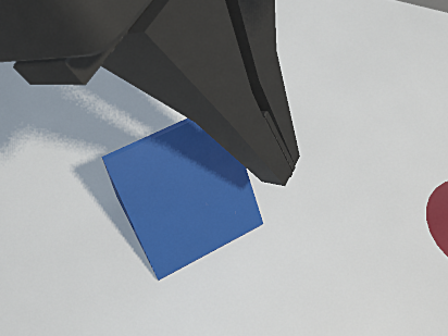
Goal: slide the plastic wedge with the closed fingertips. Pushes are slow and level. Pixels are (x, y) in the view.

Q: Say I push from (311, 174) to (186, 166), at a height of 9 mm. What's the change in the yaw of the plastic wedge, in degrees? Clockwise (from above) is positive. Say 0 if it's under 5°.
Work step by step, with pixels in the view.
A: In the view, it goes mostly left.
The center of mass is at (182, 187). Projected to the push's height, it's at (182, 192).
The push's line passes above the center of mass.
Pushing left, above the center of mass, turns it counterclockwise.
Answer: -43
